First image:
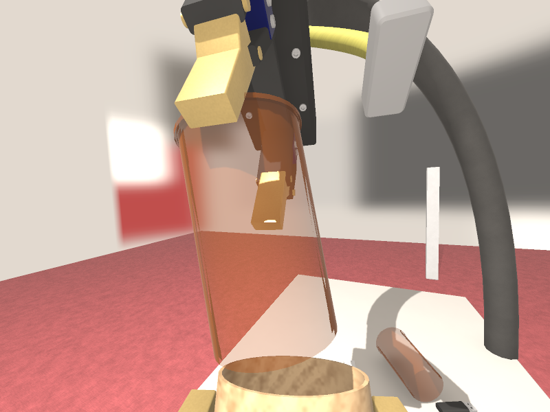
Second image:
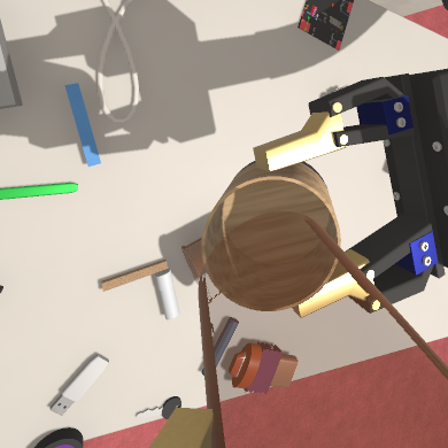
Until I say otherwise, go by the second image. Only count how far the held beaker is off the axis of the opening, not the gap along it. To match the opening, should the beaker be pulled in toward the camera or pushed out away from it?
Pulled in
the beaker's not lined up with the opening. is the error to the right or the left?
to the right
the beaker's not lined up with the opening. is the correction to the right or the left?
to the left
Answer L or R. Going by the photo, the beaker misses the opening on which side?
R
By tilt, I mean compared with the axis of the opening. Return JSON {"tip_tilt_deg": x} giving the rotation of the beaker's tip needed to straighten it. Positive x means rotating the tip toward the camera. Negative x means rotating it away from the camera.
{"tip_tilt_deg": -5}
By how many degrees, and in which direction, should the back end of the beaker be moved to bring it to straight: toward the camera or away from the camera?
5°, toward the camera
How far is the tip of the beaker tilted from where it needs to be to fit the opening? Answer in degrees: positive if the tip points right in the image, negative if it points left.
-20°
